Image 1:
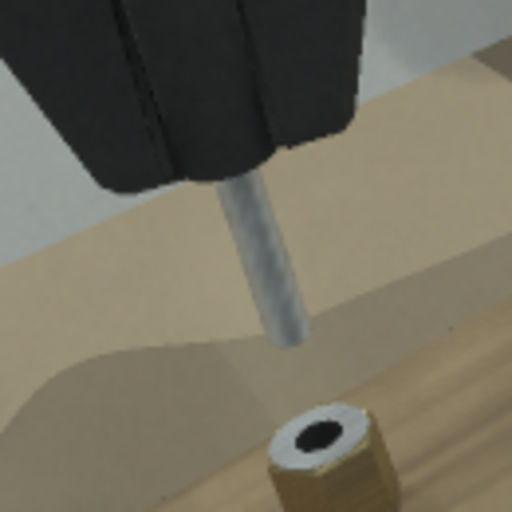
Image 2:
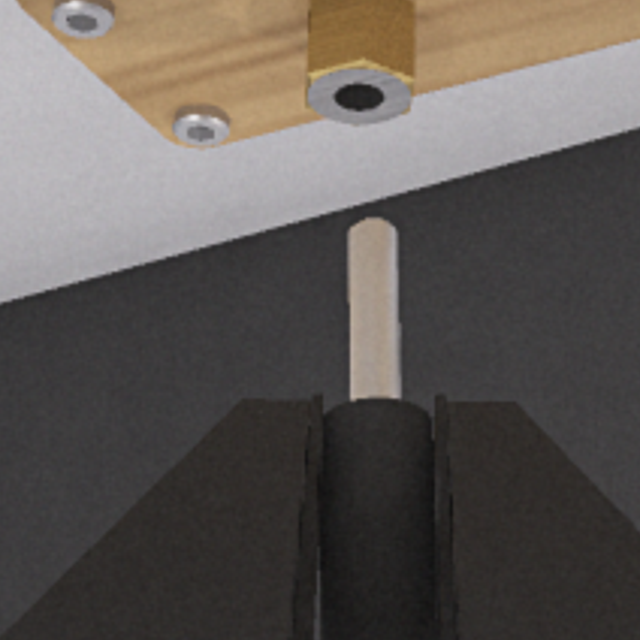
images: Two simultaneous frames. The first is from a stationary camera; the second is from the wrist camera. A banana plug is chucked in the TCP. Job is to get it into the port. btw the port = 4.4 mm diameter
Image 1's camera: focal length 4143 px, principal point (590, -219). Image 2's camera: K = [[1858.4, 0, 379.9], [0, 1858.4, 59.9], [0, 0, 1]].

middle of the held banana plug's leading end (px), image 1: (292, 340)
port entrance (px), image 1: (318, 436)
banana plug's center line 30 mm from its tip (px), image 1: (187, 29)
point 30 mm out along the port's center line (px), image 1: (207, 150)
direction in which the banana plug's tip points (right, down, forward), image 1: [0.26, 0.90, 0.36]
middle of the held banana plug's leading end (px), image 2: (372, 227)
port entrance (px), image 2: (359, 97)
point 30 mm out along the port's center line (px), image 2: (352, 425)
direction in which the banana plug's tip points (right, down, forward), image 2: [-0.02, -0.79, 0.62]
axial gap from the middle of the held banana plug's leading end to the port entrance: 11.5 mm
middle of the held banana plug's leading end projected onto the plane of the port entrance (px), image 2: (374, 111)
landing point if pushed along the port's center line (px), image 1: (333, 447)

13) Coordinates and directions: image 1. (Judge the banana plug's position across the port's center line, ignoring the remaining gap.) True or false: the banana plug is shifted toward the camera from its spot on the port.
True

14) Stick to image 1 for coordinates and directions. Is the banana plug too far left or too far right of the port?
right

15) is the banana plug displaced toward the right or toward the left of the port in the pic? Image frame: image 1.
toward the right

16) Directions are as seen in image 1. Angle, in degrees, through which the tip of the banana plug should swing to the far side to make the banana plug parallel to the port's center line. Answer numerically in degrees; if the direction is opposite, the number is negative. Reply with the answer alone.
3.8

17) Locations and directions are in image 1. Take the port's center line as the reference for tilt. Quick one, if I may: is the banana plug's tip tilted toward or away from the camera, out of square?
Toward

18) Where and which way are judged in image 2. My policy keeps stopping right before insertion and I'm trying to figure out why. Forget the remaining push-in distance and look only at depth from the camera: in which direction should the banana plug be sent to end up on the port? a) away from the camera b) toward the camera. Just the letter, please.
b

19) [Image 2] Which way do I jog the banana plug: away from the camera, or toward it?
toward
